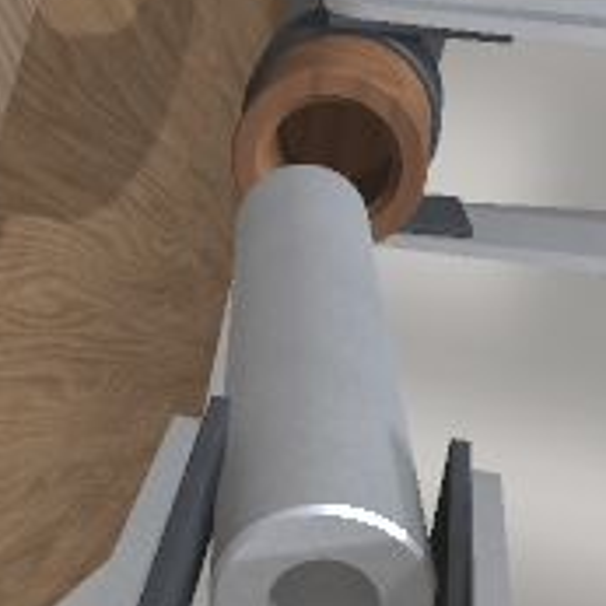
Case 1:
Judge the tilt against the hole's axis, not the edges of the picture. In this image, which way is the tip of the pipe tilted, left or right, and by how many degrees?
Left, 7 degrees
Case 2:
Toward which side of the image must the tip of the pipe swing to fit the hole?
Right
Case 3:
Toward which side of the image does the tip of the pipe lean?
Left
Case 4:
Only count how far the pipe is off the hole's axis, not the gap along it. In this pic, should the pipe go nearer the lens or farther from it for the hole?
Nearer
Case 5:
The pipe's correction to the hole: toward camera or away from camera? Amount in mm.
Toward camera, 4 mm.
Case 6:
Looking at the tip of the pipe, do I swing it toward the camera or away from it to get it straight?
Toward
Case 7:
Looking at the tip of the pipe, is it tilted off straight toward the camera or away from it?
Away
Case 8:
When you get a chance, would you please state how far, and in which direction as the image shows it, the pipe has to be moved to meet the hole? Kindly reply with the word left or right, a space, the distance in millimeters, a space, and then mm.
right 1 mm
